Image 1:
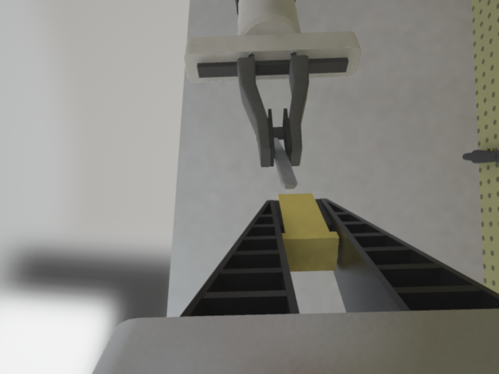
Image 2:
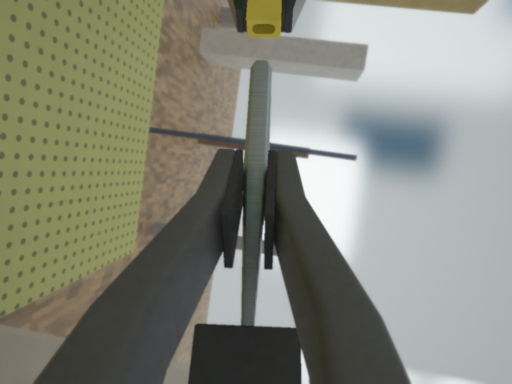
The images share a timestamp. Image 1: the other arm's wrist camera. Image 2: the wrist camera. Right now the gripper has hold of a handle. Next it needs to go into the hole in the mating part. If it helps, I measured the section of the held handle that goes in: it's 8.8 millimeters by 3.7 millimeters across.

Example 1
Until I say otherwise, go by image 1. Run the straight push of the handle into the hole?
Yes. It's lined up and straight, so slide it straight in.
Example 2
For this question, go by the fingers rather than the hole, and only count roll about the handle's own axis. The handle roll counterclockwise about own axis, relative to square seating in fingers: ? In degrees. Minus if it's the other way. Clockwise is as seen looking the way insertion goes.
0.0
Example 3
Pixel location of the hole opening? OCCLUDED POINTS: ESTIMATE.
[294, 203]
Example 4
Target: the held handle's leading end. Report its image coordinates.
[289, 186]
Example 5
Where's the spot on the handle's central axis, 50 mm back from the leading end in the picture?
[281, 157]
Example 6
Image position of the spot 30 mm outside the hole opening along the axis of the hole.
[287, 179]
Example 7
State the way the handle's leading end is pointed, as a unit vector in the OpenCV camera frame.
[0.00, 0.38, -0.93]
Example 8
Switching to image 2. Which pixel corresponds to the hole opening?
[263, 29]
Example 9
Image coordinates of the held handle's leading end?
[261, 61]
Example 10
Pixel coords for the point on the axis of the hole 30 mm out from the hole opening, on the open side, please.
[261, 81]
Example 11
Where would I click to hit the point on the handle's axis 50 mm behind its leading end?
[256, 168]
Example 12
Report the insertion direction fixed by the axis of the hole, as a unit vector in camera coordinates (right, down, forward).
[0.04, -0.90, 0.43]
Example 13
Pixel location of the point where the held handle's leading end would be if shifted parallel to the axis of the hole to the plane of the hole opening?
[263, 29]
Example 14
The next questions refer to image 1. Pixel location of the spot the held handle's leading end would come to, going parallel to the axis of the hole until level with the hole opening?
[294, 203]
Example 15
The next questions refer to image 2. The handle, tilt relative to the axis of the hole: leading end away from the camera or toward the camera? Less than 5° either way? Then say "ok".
ok
